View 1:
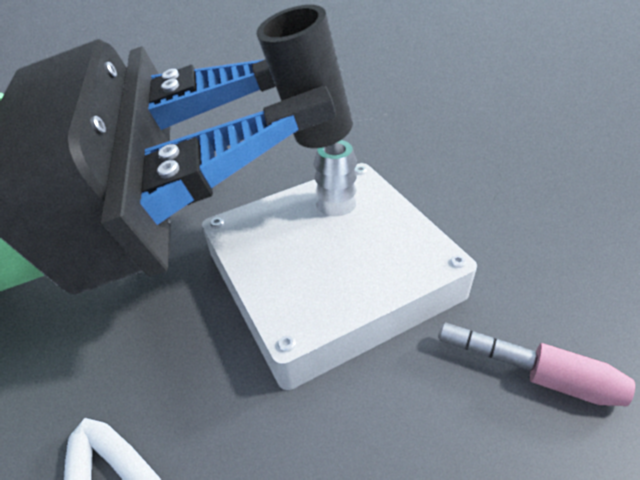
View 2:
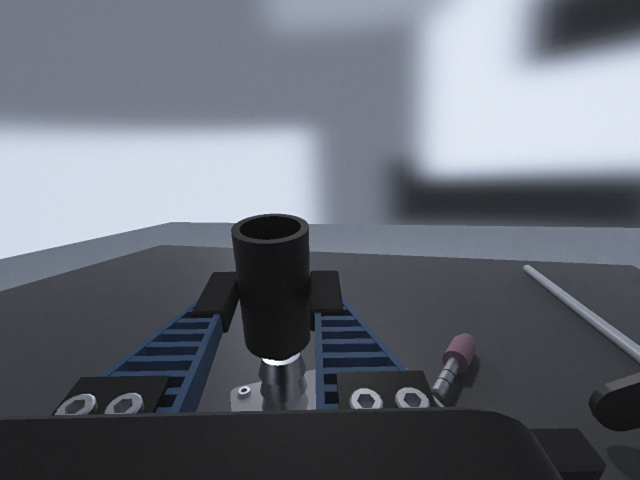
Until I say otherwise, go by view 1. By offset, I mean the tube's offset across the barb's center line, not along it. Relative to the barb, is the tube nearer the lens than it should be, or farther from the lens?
Nearer
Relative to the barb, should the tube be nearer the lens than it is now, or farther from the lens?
Farther
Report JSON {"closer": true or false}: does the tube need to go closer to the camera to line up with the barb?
{"closer": false}
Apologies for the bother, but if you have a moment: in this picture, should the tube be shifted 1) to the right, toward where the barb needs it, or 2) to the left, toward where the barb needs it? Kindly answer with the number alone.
1
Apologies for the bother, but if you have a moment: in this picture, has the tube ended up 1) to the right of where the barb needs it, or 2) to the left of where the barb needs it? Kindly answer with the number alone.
2
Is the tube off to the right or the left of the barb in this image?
The left
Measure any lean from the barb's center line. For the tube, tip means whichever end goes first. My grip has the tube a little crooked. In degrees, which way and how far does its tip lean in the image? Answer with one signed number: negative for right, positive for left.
-12°
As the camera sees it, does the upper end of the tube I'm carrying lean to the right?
No
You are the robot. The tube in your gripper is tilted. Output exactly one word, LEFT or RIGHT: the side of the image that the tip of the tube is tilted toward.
RIGHT
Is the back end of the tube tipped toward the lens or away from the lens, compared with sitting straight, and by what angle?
Toward the lens, 5°
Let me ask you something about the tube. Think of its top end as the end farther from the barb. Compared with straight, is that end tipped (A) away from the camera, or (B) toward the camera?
B
